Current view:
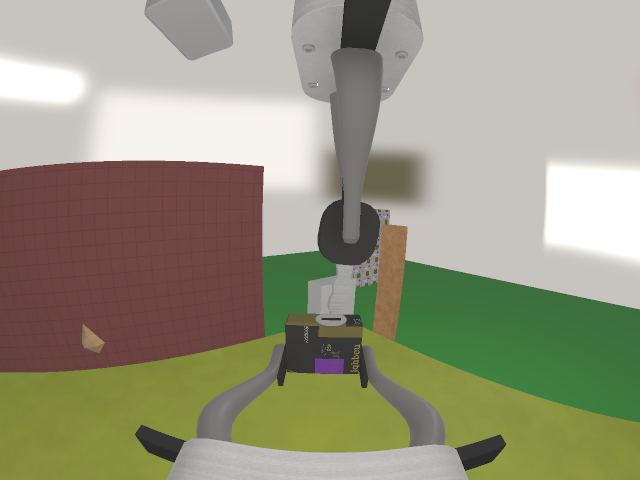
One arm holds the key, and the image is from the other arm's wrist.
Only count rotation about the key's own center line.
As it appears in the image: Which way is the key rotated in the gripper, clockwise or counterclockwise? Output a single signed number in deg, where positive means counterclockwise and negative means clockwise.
23
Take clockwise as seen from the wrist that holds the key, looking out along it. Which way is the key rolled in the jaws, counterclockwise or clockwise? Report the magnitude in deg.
23° counterclockwise
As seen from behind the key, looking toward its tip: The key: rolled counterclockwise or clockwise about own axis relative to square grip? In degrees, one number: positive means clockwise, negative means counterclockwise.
-23
